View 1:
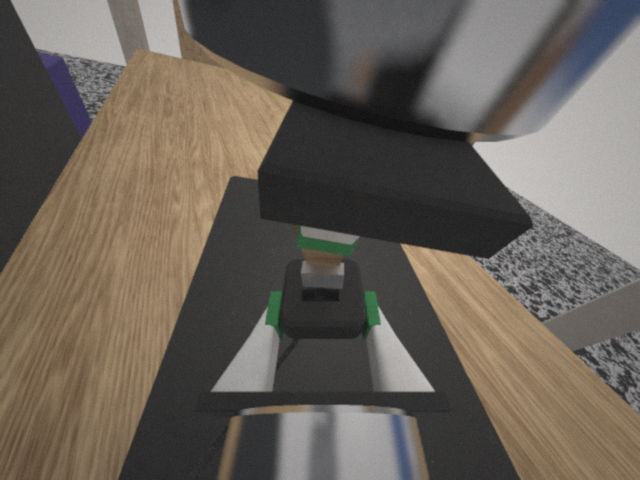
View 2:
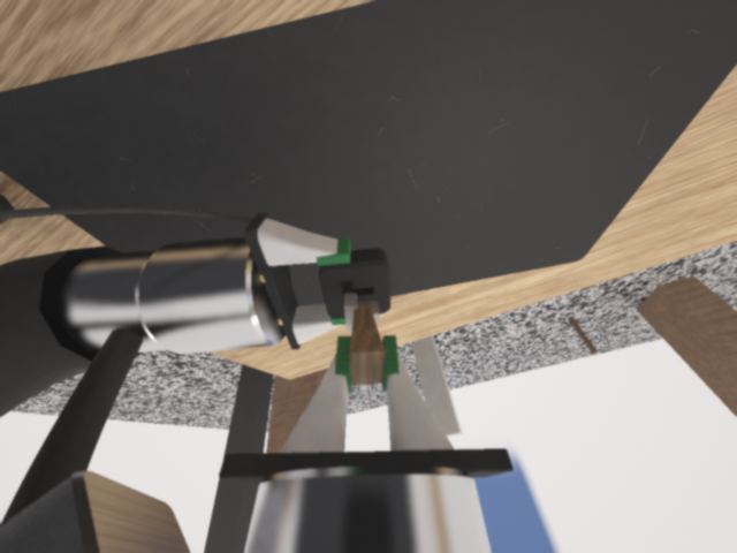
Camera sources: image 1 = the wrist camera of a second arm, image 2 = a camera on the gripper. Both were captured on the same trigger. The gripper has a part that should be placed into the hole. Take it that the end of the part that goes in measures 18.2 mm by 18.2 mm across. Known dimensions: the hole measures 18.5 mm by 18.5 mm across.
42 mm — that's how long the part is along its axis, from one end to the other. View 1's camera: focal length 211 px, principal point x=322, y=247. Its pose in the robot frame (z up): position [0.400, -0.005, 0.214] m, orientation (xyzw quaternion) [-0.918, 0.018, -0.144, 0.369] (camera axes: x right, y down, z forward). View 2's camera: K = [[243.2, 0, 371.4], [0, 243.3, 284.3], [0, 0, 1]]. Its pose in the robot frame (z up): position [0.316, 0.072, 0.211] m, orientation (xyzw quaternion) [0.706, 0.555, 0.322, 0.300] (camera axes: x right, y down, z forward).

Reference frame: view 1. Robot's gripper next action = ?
Twist the part 4° counterclockwise, as seen from its tail end. Shift the part 1.9 mm left and 1.2 mm toward the camera. Then guide it straight in.
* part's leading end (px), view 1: x=324, y=272
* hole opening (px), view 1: x=320, y=285
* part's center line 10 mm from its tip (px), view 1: x=323, y=259
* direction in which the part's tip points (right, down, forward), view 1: [0.01, 0.70, 0.72]
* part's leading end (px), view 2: x=361, y=304
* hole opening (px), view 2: x=358, y=292
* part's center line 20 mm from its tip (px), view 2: x=363, y=331
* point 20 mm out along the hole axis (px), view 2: x=359, y=316
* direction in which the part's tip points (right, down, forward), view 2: [-0.10, -0.59, 0.80]
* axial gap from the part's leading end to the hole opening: 9.0 mm
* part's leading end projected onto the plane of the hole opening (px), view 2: x=360, y=294
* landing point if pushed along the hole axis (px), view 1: x=324, y=283
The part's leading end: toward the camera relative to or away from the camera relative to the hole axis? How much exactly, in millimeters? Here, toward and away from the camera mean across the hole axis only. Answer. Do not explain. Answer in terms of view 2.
1.8 mm away
